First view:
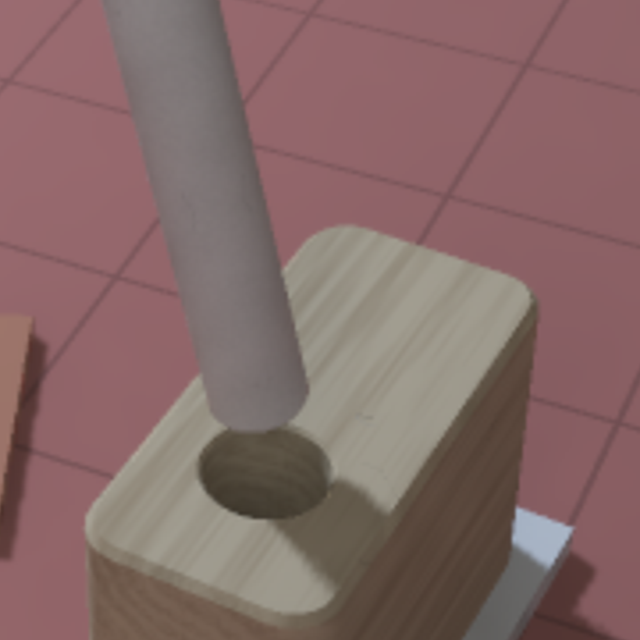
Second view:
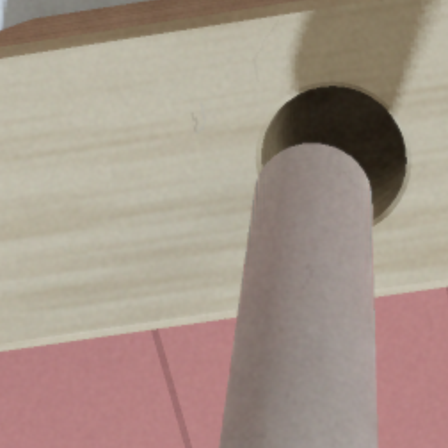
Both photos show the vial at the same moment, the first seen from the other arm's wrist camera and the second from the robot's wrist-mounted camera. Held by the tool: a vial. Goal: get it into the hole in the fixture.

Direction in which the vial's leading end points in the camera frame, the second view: [-0.06, -0.44, 0.89]
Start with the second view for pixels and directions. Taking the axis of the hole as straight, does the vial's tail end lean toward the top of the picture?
No
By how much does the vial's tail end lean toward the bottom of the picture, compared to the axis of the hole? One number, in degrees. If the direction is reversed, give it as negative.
11
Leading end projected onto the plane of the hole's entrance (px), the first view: [259, 455]
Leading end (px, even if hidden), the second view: [313, 195]
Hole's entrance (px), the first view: [267, 469]
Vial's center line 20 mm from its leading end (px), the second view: [308, 275]
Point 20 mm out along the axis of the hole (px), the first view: [269, 348]
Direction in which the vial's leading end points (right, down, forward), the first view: [0.24, 0.79, 0.57]
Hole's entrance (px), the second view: [333, 159]
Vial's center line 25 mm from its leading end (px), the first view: [219, 239]
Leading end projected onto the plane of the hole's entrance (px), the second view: [321, 179]
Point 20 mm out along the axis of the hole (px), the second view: [314, 195]
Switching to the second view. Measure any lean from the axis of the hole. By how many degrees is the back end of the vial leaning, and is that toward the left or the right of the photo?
4°, toward the right.
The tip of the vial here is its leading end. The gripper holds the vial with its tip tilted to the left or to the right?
The tip is tilted to the left.
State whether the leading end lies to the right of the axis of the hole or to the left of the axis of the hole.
Left
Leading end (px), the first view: [260, 402]
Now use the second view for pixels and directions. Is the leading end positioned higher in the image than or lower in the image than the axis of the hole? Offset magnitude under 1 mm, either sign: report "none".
Lower
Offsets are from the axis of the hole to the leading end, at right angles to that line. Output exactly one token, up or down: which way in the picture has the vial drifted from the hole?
down
